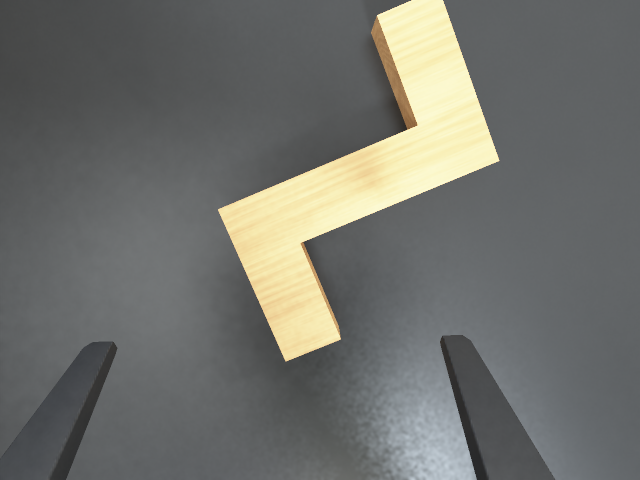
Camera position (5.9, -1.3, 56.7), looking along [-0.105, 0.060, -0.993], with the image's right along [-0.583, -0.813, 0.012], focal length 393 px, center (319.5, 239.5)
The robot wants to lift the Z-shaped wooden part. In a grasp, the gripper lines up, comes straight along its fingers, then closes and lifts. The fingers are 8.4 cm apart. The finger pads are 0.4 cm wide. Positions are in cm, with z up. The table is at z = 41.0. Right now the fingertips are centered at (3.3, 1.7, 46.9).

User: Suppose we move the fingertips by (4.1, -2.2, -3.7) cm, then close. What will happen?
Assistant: The fingers miss it, and close on air.

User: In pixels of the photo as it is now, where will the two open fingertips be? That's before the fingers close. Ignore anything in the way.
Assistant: (145, 170) and (394, 166)

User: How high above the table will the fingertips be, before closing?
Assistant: 2.2 cm

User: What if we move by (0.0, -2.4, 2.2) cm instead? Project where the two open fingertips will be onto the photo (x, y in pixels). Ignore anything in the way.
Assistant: (154, 319) and (577, 311)

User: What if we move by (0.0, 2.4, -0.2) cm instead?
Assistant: (50, 392) and (364, 386)

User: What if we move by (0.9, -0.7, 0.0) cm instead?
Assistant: (114, 300) and (444, 294)
